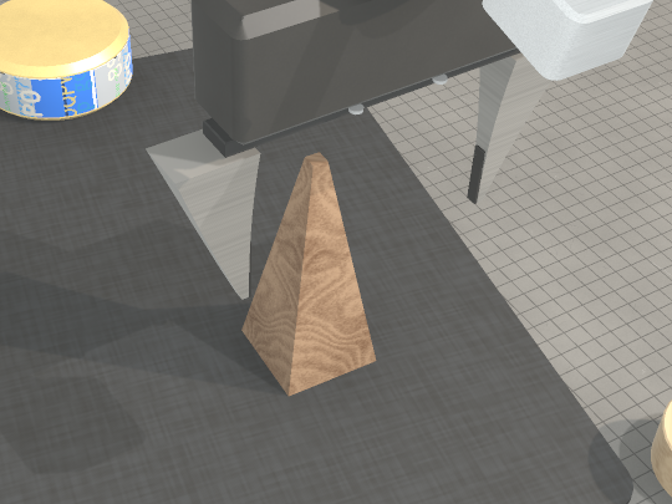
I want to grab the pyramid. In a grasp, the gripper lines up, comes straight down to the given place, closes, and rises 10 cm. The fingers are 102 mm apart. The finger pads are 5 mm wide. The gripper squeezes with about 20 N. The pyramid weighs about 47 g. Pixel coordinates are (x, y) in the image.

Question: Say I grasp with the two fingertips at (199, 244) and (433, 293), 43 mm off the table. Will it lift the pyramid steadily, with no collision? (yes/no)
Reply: no
